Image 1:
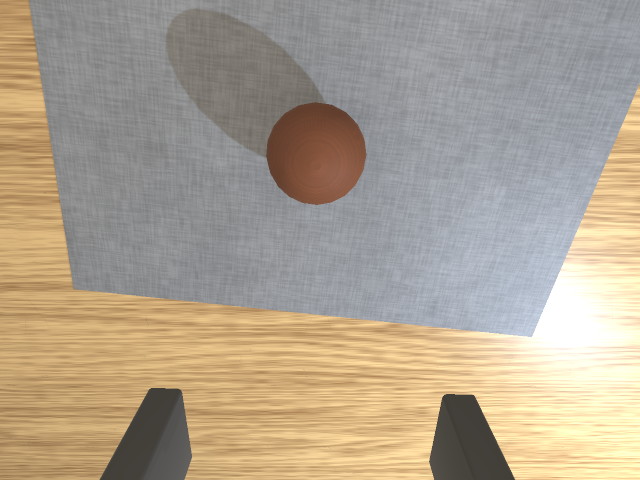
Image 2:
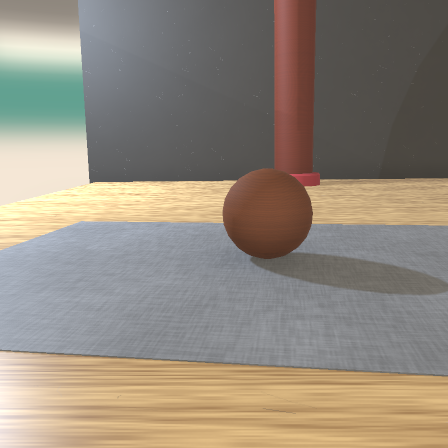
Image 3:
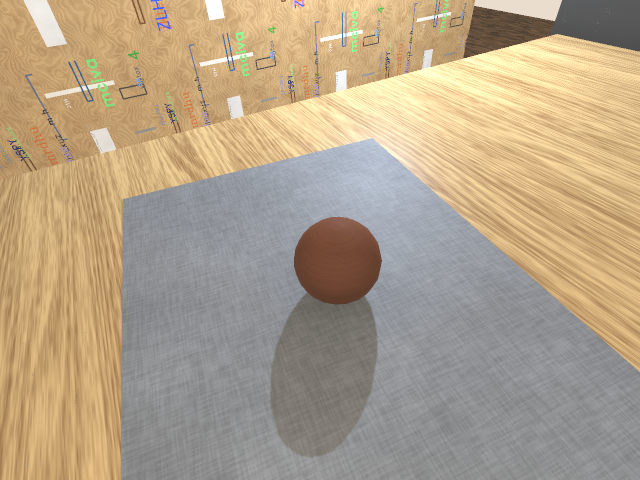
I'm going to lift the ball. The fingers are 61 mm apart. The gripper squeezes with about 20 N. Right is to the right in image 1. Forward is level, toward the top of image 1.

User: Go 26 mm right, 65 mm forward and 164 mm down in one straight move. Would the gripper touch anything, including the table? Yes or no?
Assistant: Yes
